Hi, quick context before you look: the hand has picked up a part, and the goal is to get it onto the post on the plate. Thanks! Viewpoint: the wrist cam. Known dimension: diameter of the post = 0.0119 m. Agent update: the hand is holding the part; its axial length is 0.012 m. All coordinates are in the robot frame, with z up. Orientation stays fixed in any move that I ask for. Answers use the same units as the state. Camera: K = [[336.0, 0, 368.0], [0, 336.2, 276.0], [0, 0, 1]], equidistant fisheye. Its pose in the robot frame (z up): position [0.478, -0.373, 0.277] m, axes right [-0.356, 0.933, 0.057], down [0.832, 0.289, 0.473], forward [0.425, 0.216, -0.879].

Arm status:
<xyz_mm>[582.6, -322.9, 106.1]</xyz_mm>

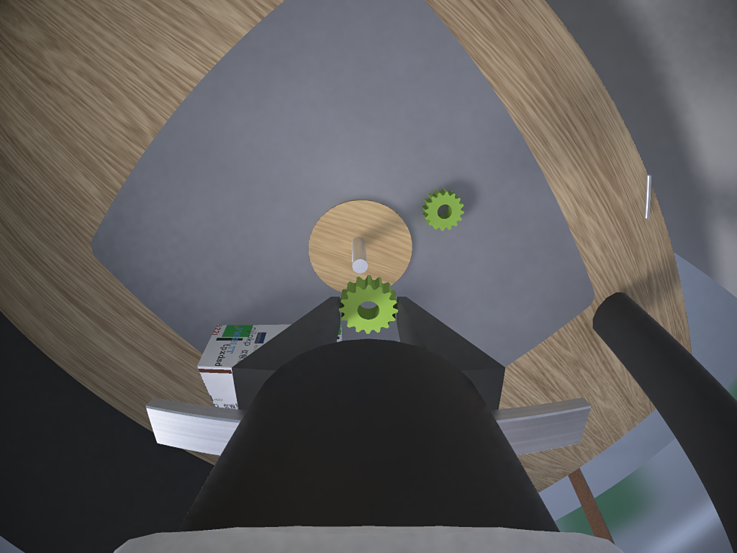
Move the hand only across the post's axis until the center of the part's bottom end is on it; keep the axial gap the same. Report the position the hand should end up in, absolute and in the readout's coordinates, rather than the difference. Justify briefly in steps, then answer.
Now at [582.6, -322.9, 106.1]
Move by [3.7, -2.3, 0.0]
x: 582.6 + 3.7 = 586.3
y: -322.9 - 2.3 = -325.2
z: 106.1 + 0.0 = 106.1
=> [586.3, -325.2, 106.1]
